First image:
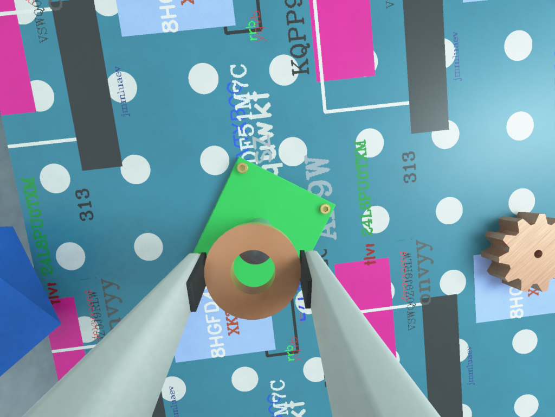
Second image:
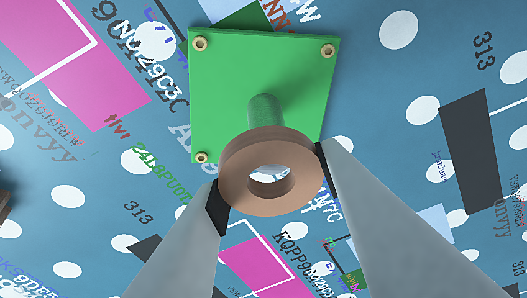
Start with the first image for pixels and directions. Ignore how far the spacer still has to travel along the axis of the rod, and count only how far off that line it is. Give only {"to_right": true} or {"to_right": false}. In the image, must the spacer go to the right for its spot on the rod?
{"to_right": false}
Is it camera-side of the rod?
No.
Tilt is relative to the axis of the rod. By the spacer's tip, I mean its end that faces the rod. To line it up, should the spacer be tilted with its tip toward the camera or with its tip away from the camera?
Tilt it 4° with its tip toward the camera.
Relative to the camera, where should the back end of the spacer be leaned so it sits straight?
Away from the camera
